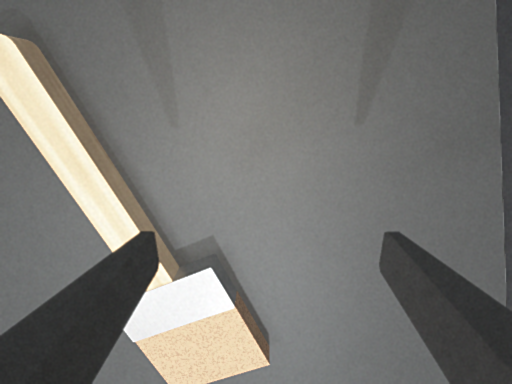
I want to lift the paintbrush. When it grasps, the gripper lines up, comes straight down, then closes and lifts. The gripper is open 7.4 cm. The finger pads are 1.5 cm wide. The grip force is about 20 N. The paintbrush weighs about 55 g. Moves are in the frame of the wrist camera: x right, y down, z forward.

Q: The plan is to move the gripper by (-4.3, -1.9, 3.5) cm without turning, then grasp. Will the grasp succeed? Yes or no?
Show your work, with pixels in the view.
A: Open fingertips: (90, 191) and (250, 191)
Their height above the table: 0.8 cm
Way in: a finger hits the paintbrush at (88, 207).
Answer: No

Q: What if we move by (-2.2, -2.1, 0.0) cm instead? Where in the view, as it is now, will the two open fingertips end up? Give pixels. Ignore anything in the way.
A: (91, 185) and (313, 184)

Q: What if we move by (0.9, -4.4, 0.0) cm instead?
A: (182, 117) and (407, 114)
